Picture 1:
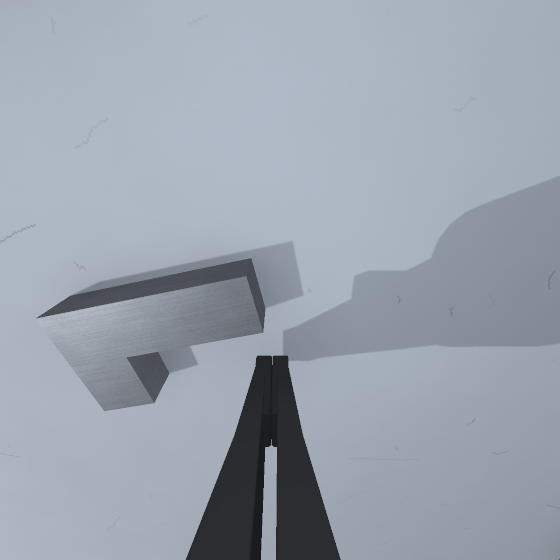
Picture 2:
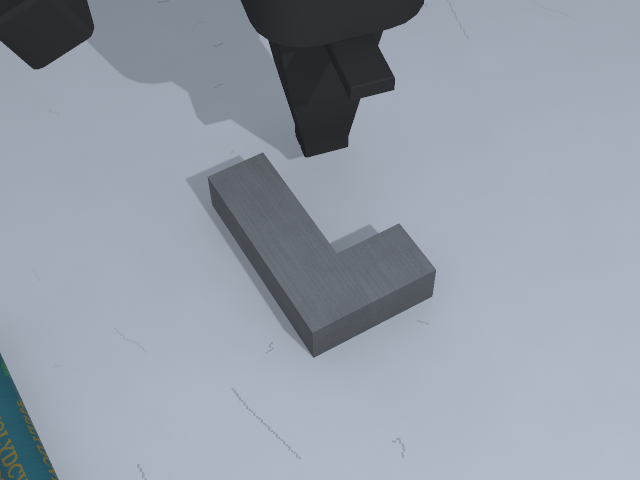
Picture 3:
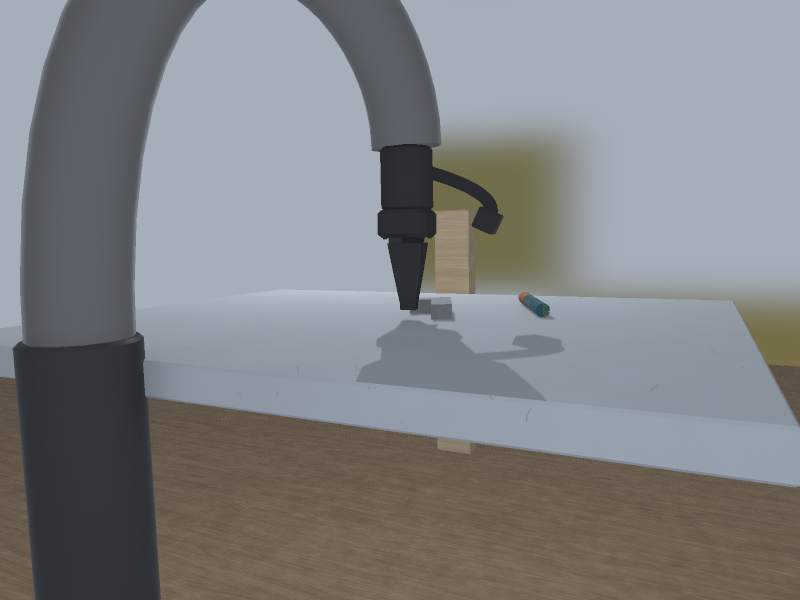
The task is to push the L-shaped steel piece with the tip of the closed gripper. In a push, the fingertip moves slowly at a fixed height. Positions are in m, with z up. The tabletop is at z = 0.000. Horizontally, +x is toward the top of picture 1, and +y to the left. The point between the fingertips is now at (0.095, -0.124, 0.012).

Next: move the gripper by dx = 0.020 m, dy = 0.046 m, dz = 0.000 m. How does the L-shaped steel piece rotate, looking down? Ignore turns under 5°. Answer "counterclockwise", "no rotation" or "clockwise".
counterclockwise
